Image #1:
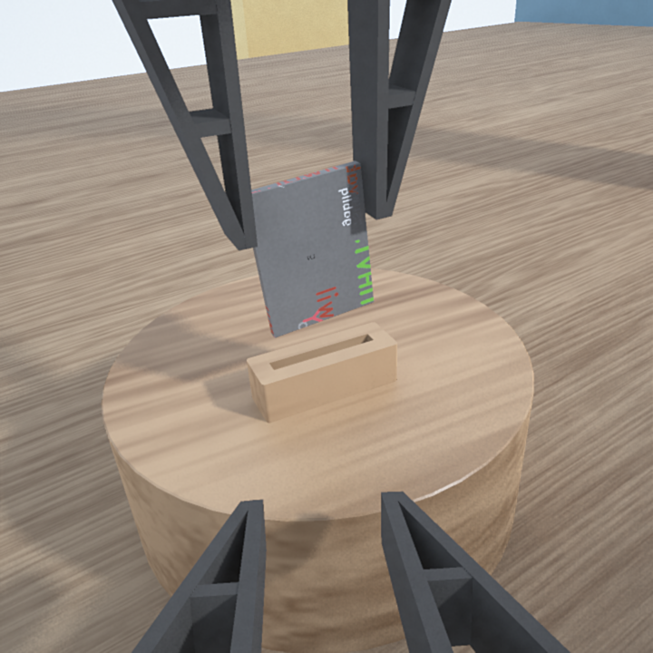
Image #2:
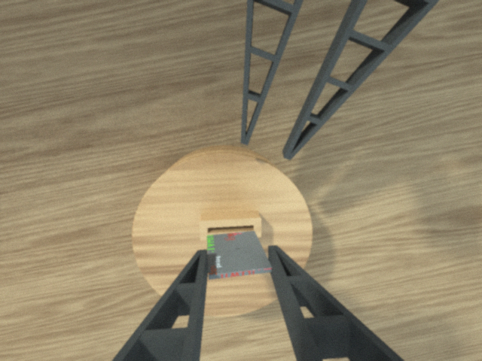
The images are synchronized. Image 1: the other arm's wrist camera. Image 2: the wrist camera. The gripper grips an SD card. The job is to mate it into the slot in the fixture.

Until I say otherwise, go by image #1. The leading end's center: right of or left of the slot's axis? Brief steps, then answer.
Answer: Leading end at (323, 318), slot at (322, 351)
Gap along the axis ≈ 9.6 mm
Pushed straight in, it lands at (326, 354)
Its miss has a component of 3.2 px right
Scale that way ≈ 4.38 px/mm
Offset = 3.2 / 4.38 = 0.7 mm
=> Right
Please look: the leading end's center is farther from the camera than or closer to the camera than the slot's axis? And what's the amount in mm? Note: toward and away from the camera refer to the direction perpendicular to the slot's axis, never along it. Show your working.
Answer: Image #1: leading end at (323, 318), slot at (322, 351)
Image #2: leading end at (230, 234), slot at (230, 229)
Let g be the gap along the axis, d the offset away from image #1's camera, and s the offset to the right in image #1
s ≈ 0.7 mm
In image #1 it looks 7.2 mm out along the axis: 0.84 g + 0.55 d = 7.2
In image #2 it looks 2.7 mm out along the axis: 0.44 g + 0.82 d - 0.36 s = 2.7
Solving: g = 9.6 mm, d = -1.5 mm
=> Closer, 1.5 mm
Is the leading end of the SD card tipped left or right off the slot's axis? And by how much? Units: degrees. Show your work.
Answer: Leading end at (323, 318)
30 mm back along its center line: (303, 187)
If it were straight, that would be at (314, 184)
The difference has a component of 11.6 px left
At about 5.2 px/mm, that's 11.6 / 5.2 = 2.2 mm
Its back end leans asin(2.2 / 30) = 4° that way, so its leading end points right
=> Right, 4 deg
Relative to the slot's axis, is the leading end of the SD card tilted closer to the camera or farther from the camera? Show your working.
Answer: Leading end at (323, 318)
30 mm back along its center line: (303, 187)
If it were straight, that would be at (314, 184)
The difference has a component of 2.0 px closer to the camera
At about 1.62 px/mm, that's 2.0 / 1.62 = 1.2 mm
Its back end leans asin(1.2 / 30) = 2° that way, so its leading end points farther from the camera
=> Farther
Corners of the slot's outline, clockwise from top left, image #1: (269, 363), (367, 333), (374, 340), (273, 370)
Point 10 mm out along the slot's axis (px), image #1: (320, 313)
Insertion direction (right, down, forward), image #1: [0.05, 0.86, 0.51]
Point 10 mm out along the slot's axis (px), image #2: (231, 238)
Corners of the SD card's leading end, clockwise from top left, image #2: (206, 235), (254, 230), (254, 234), (206, 238)
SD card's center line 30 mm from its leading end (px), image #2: (240, 270)
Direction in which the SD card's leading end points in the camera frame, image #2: [-0.15, -0.23, 0.96]
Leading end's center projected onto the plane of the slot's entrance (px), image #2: (230, 226)
